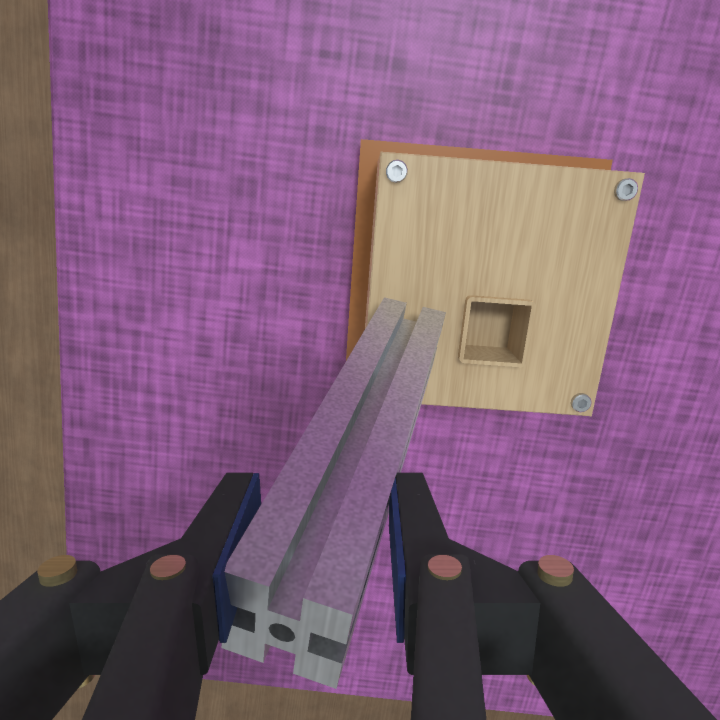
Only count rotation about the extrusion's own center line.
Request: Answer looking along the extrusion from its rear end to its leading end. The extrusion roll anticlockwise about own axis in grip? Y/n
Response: no
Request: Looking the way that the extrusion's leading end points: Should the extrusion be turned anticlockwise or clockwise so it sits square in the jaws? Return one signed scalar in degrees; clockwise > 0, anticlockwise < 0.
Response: -8
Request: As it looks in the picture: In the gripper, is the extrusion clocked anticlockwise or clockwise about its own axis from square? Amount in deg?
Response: clockwise, 8°
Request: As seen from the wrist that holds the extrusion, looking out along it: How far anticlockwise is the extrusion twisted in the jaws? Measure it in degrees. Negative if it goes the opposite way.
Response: -8
